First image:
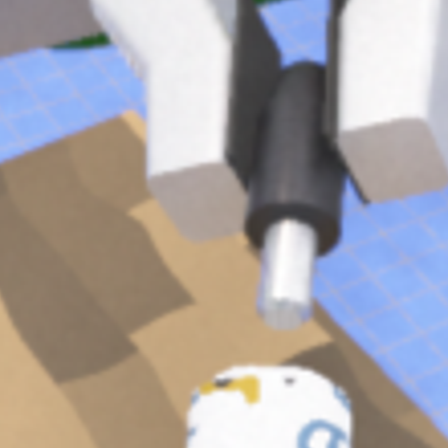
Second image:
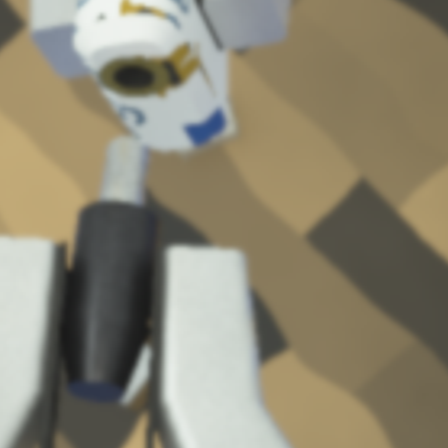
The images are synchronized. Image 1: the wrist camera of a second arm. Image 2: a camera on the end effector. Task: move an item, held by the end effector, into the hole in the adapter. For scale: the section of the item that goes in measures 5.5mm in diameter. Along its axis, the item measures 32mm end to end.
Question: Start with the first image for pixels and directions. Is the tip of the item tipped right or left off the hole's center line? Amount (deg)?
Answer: Left, 3°

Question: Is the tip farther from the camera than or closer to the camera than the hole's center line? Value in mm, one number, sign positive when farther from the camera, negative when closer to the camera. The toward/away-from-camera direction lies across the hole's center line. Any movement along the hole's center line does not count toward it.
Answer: -0.1
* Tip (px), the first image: (282, 319)
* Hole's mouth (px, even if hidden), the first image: (279, 411)
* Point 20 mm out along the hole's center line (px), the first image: (286, 245)
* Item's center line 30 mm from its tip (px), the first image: (307, 96)
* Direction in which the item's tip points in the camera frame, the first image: [-0.08, 0.82, -0.56]
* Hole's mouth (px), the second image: (134, 77)
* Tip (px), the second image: (129, 144)
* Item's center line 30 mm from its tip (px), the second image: (99, 371)
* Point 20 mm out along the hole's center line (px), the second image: (125, 210)
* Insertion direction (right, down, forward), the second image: [0.04, -0.82, 0.58]
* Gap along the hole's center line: 10.5 mm
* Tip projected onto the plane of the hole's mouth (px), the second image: (134, 76)
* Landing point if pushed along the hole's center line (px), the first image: (278, 410)

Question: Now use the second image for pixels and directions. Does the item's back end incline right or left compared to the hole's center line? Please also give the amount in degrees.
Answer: Left, 3°

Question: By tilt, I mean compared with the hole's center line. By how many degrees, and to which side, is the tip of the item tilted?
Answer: 3° to the right
